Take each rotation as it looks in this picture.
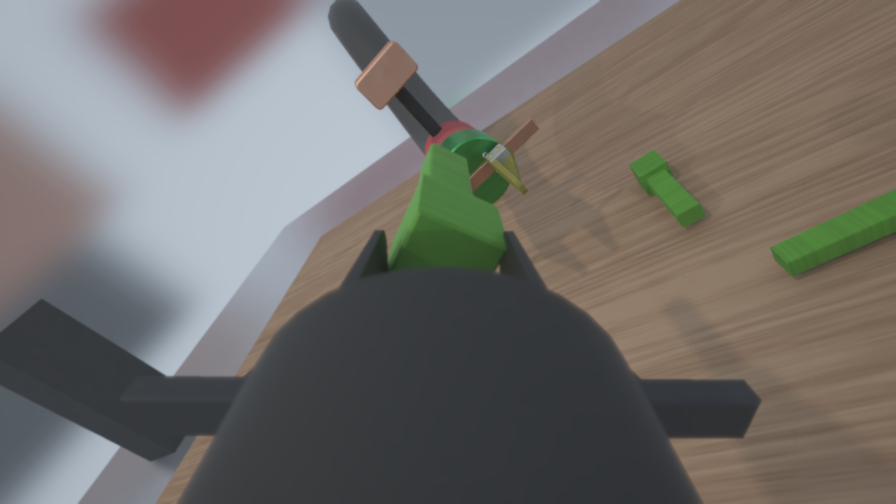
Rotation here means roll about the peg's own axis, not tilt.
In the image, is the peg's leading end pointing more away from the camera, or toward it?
Away
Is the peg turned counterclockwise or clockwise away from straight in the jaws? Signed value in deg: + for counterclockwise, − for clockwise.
-24
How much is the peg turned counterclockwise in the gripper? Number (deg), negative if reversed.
-24
